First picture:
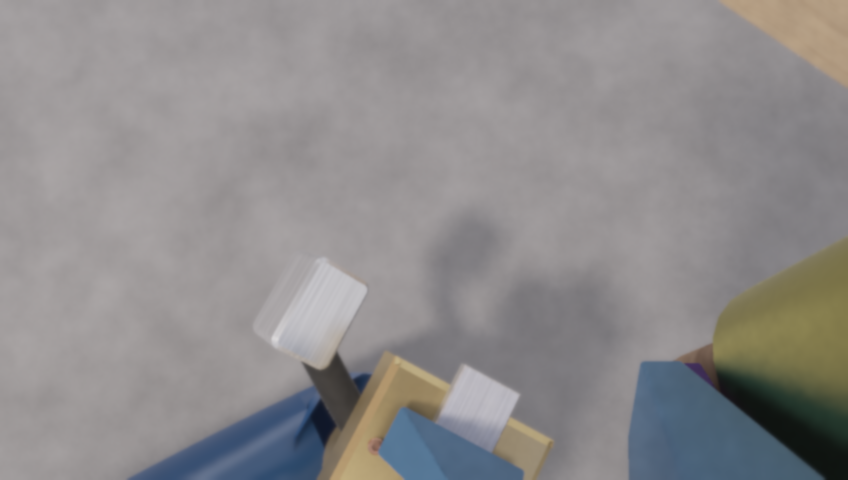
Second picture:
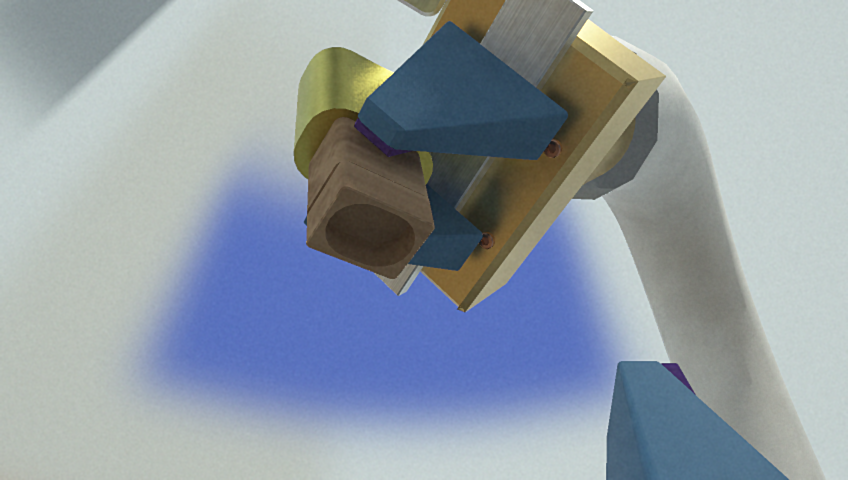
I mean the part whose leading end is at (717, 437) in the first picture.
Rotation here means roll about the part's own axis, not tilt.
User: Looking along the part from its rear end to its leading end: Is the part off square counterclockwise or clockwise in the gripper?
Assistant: Counterclockwise
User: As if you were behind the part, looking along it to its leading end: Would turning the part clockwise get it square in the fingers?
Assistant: Yes
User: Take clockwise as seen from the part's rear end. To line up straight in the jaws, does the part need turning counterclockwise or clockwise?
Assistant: Clockwise
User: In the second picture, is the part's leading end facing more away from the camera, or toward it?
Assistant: Toward
